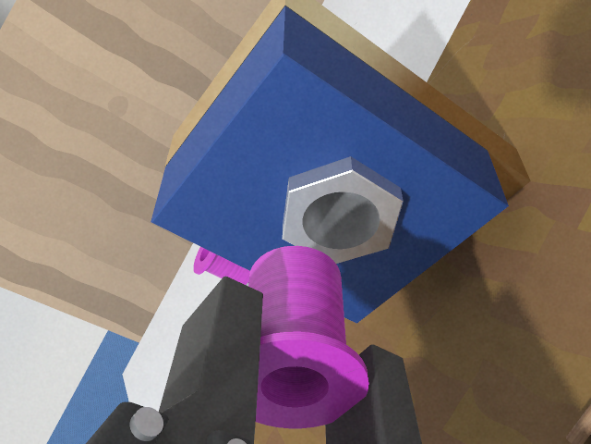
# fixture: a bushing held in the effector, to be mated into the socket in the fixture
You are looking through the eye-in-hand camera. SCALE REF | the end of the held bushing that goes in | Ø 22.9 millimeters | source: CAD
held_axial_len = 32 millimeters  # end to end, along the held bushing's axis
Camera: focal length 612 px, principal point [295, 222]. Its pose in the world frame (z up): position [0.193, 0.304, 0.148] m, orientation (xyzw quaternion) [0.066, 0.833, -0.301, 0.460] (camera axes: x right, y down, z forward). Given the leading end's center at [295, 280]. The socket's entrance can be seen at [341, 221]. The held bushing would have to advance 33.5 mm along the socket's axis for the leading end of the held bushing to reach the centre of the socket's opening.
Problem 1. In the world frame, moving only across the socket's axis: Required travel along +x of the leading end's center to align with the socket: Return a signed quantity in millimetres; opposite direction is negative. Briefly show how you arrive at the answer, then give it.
Move right ≈ 13.0 mm, along [-0.61, -0.17, -0.77]
Move to the far side ≈ 11.6 mm, along [0.75, 0.21, -0.63]
x: 13.0 × -0.61 + 11.6 × 0.75 = 0.8 mm
Final answer: 0.8
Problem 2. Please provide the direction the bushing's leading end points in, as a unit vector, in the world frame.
[0.31, -0.95, -0.02]
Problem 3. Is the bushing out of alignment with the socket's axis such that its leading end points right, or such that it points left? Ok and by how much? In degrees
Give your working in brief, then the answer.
Leading end at [295, 280]
30 mm back along its center line: [294, 381]
If it were straight, that would be at [293, 385]
The difference has a component of 1.2 px right
At about 4.72 px/mm, that's 1.2 / 4.72 = 0.3 mm
Its back end leans asin(0.3 / 30) = 1° that way, so its leading end points left
Final answer: Left, 1 degree
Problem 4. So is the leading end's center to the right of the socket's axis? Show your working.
Leading end at [295, 280], socket at [341, 221]
Gap along the axis ≈ 33.5 mm
Pushed straight in, it lands at [296, 193]
Its miss has a component of 44.1 px left
Scale that way ≈ 3.39 px/mm
Offset = 44.1 / 3.39 = 13.0 mm
Final answer: No
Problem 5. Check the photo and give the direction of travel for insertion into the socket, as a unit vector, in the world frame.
[0.27, -0.96, 0.00]
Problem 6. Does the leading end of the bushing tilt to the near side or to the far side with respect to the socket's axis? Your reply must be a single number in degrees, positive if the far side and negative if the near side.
3
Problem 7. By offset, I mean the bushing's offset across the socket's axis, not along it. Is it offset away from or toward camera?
Toward
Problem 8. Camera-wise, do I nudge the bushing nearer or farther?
farther
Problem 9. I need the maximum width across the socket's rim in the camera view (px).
77 px
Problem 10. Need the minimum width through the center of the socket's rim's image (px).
57 px
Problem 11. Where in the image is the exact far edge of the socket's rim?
[340, 249]
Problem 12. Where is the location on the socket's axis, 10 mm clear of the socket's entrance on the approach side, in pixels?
[342, 245]
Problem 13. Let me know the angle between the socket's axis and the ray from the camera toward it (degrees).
43 degrees
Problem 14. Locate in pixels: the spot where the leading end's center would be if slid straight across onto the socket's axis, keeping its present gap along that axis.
[347, 308]
